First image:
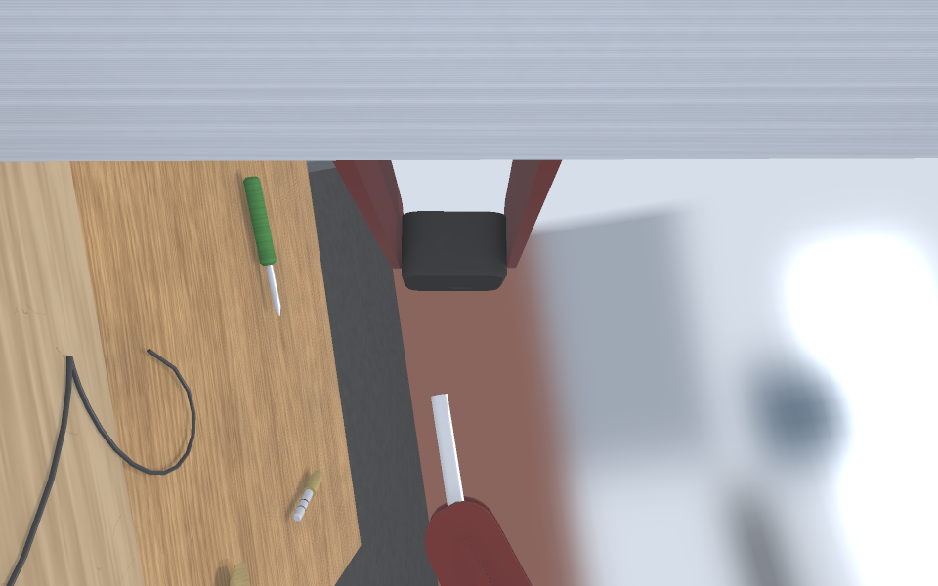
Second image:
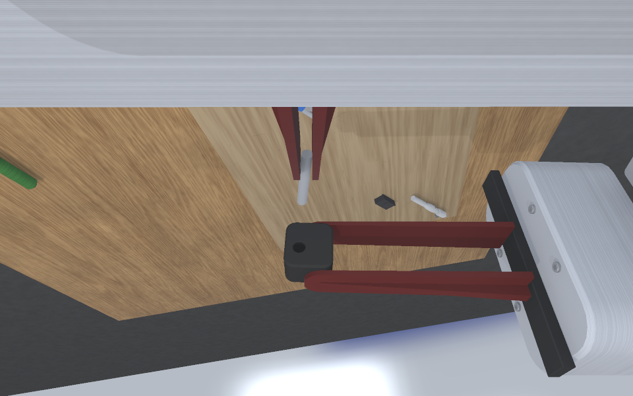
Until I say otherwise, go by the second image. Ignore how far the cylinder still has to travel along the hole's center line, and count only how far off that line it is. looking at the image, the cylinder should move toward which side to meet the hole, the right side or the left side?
the left side
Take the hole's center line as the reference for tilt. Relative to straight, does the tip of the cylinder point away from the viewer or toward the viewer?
away
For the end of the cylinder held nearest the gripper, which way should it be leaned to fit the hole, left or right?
left
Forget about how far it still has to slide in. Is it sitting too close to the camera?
No
